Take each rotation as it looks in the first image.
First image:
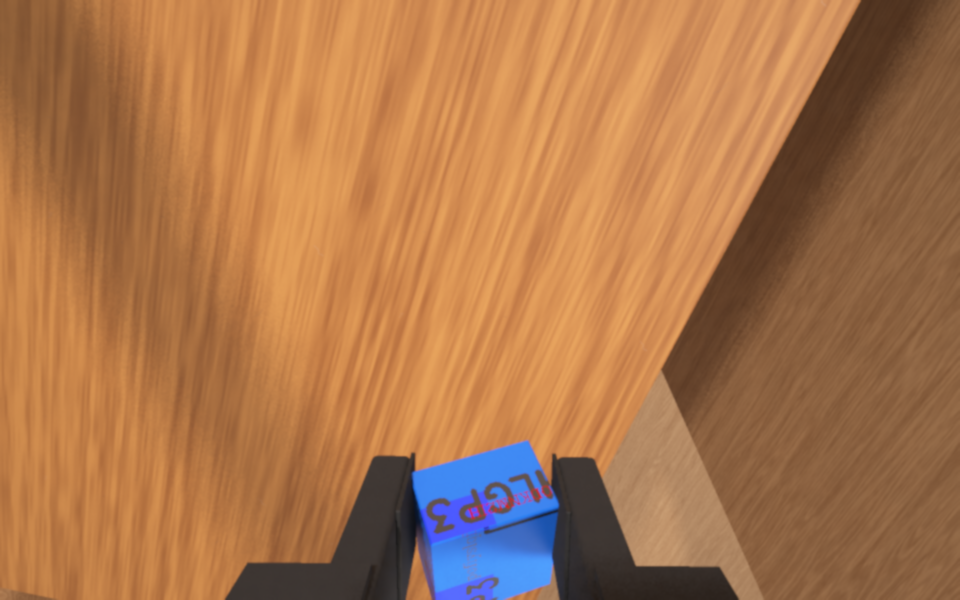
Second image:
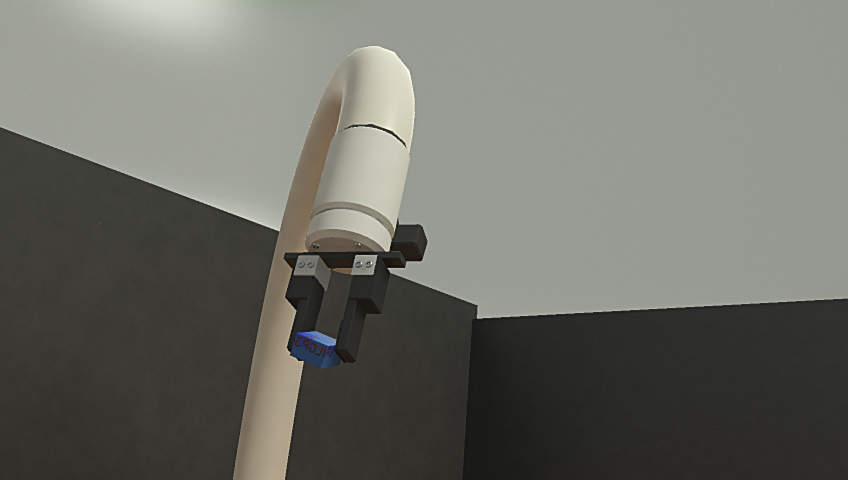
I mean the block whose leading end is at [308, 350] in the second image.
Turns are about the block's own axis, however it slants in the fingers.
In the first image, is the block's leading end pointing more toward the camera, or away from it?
away
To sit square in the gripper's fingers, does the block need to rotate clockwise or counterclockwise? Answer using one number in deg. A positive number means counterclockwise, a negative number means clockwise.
-19
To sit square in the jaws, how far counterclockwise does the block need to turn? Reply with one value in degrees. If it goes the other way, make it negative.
-19
